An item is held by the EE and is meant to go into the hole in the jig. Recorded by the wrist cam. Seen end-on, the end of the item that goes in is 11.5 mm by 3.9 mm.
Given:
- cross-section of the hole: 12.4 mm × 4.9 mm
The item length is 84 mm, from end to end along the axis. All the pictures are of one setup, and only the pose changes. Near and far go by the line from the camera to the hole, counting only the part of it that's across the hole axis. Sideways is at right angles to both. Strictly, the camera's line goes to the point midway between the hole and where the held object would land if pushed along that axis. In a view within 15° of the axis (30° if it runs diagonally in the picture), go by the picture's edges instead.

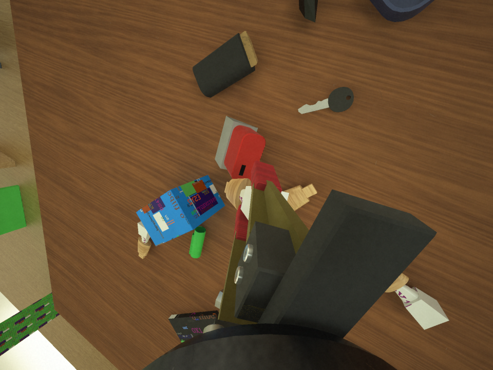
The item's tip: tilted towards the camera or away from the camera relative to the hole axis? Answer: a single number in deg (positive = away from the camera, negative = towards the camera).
14

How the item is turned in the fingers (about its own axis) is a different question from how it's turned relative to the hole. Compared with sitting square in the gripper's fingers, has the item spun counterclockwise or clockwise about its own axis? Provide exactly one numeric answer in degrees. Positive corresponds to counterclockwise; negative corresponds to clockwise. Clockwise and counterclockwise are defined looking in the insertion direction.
-5

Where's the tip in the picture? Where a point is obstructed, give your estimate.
(227, 187)

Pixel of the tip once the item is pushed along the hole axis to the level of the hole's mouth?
(225, 183)

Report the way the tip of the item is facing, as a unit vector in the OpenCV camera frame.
[-0.42, -0.14, 0.90]

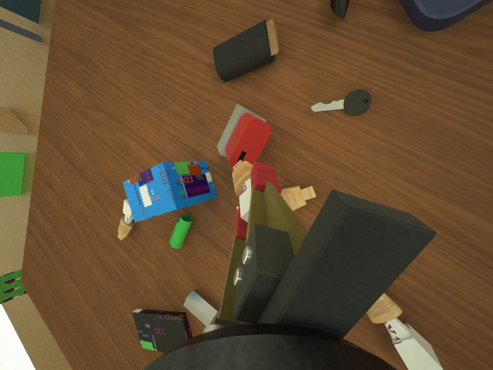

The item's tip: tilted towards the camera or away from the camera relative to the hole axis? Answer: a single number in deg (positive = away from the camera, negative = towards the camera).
-1

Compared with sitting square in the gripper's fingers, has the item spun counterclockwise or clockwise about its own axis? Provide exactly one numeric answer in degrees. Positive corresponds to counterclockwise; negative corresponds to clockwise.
-29

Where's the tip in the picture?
(237, 164)

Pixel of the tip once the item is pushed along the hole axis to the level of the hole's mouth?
(237, 164)

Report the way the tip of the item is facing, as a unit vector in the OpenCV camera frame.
[-0.25, -0.47, 0.85]

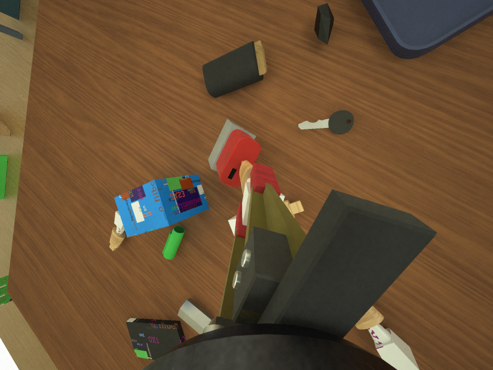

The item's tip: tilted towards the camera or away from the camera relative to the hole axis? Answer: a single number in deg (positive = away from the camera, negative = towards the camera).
5

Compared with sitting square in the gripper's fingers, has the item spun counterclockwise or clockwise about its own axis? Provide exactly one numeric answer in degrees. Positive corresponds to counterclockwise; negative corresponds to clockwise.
8

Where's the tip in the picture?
(242, 166)

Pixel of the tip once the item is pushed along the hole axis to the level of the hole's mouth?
(242, 166)

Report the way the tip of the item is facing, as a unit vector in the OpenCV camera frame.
[-0.16, -0.43, 0.89]

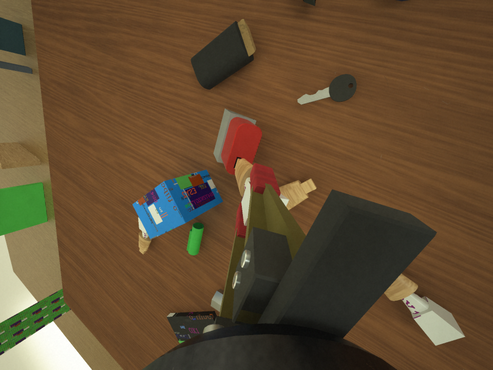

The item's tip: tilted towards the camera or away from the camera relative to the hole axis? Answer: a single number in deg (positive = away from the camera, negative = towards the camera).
0

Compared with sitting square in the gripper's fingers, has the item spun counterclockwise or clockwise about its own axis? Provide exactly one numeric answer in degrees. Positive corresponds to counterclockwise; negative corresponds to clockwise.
0

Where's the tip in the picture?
(237, 163)

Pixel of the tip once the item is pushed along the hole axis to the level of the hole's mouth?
(237, 162)

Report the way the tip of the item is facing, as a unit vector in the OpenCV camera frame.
[-0.25, -0.47, 0.85]

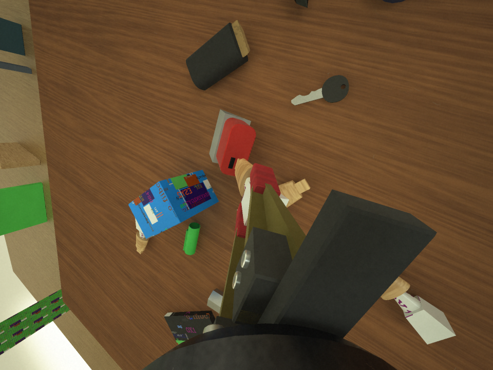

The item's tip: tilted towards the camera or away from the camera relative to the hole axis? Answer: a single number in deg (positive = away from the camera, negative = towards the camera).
0

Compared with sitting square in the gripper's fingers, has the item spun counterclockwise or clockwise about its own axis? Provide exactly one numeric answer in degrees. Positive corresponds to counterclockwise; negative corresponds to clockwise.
0

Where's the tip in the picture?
(237, 163)

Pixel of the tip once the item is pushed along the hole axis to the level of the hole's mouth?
(236, 161)

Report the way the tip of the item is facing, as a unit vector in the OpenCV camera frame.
[-0.25, -0.47, 0.85]

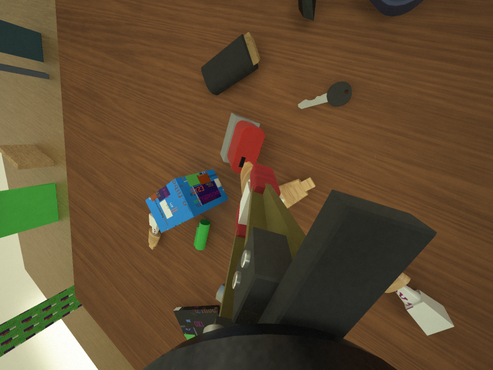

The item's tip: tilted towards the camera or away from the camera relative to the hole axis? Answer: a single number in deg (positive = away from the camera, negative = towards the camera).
5

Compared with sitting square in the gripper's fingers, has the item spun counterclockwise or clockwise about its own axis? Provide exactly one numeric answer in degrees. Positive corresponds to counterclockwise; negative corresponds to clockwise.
0

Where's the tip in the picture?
(244, 167)

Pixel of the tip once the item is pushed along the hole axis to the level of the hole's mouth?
(241, 161)

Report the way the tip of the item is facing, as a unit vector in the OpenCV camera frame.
[-0.12, -0.42, 0.90]

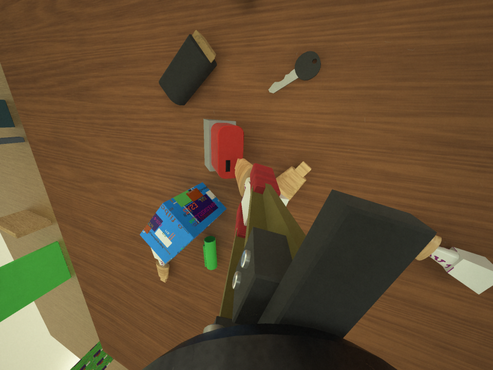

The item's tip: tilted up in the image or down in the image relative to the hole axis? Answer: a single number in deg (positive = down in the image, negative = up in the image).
-6

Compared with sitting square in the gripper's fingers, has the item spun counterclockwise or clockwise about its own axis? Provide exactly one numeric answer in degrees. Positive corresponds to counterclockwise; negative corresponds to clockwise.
0

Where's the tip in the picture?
(237, 163)

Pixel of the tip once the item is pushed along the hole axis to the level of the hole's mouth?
(236, 162)

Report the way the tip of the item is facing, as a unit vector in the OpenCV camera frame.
[-0.25, -0.47, 0.85]

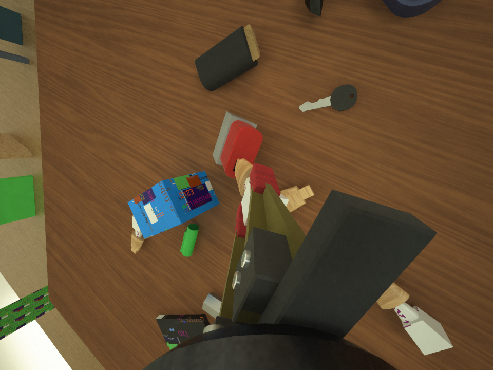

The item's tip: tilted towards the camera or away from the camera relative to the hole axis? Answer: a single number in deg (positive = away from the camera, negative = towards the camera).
0

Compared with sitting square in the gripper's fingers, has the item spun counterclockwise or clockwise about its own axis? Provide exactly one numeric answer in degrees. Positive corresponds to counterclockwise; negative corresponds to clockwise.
0

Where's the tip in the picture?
(237, 163)

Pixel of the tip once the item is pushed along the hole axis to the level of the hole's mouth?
(237, 163)

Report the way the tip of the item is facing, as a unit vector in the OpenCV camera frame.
[-0.25, -0.47, 0.85]
